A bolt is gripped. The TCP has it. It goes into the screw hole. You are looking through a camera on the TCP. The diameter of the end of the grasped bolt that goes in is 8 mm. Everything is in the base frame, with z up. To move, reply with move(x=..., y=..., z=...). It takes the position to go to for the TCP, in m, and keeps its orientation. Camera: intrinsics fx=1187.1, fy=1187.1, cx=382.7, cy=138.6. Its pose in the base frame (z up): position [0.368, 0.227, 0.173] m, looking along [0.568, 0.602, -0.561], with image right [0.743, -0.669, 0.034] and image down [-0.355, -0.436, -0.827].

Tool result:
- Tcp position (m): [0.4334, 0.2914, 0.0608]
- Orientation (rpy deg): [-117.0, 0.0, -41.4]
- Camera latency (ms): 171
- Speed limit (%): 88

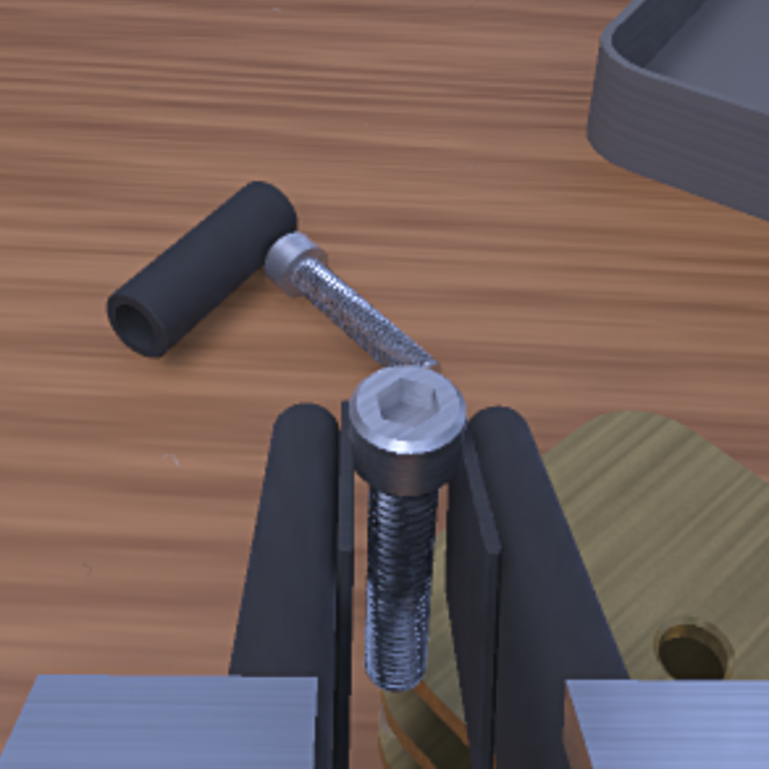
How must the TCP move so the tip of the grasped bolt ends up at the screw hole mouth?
move(x=0.4652, y=0.2680, z=0.0590)
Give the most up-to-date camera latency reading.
171 ms
